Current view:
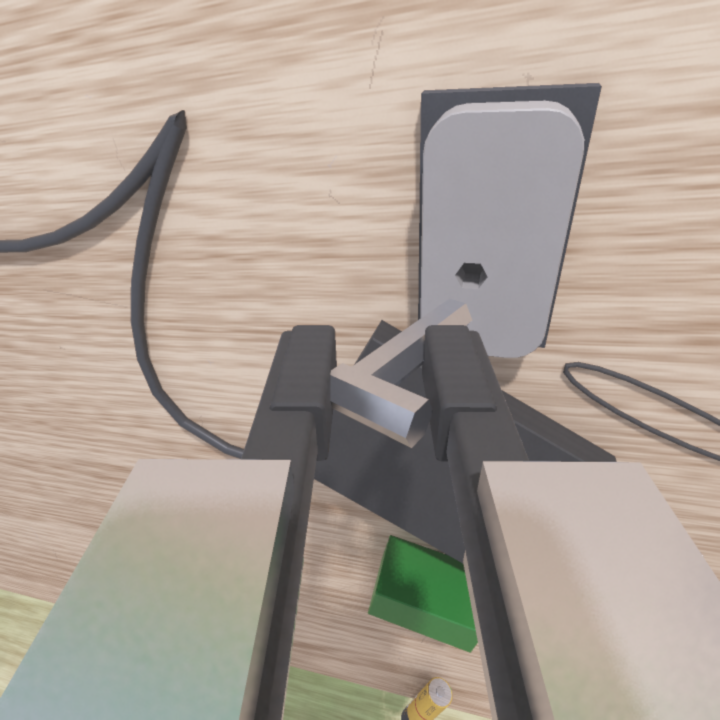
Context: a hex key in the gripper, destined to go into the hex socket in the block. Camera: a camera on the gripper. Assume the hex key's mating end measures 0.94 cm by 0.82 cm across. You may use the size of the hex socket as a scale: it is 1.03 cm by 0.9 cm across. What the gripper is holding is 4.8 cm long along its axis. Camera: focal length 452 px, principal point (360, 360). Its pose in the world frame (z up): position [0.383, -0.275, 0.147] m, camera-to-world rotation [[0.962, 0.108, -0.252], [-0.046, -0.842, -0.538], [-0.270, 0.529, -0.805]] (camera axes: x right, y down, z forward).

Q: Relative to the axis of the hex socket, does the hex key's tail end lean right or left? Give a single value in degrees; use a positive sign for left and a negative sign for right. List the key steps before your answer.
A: Tip at (456, 314)
30 mm back along its center line: (392, 363)
If it were straight, that would be at (442, 387)
The difference has a component of 53.7 px left
At about 4.69 px/mm, that's 53.7 / 4.69 = 11.4 mm
Its tail end leans asin(11.4 / 30) = 22° that way, so its tip points right
So: 22
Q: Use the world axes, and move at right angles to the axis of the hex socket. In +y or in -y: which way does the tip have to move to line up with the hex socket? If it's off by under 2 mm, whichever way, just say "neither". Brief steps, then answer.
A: Move right ≈ 2.0 mm, along [1.00, -0.09, -0.01]
Move away from the camera ≈ 4.2 mm, along [-0.09, -0.99, -0.07]
y: 2.0 × -0.09 + 4.2 × -0.99 = -4.3 mm
So: -y
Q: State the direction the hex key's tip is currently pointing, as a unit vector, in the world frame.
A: [0.37, -0.03, -0.93]
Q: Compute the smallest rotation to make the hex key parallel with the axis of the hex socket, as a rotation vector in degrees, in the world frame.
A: [6, 22, 2]
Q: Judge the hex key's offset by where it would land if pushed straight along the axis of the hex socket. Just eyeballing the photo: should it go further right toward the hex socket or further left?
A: It should go further right.
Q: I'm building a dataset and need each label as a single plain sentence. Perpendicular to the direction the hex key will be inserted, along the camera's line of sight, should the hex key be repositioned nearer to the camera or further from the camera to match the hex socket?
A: It should be repositioned further from the camera.
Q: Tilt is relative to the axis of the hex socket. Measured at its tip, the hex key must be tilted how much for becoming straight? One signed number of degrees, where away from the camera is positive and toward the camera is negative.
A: -4°
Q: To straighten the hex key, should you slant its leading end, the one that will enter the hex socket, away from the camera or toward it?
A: toward
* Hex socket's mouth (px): (471, 276)
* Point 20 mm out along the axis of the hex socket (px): (465, 307)
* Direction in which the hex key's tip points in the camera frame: [0.61, -0.43, 0.67]
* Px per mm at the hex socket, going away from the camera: 2.9
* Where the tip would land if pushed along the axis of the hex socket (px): (467, 263)
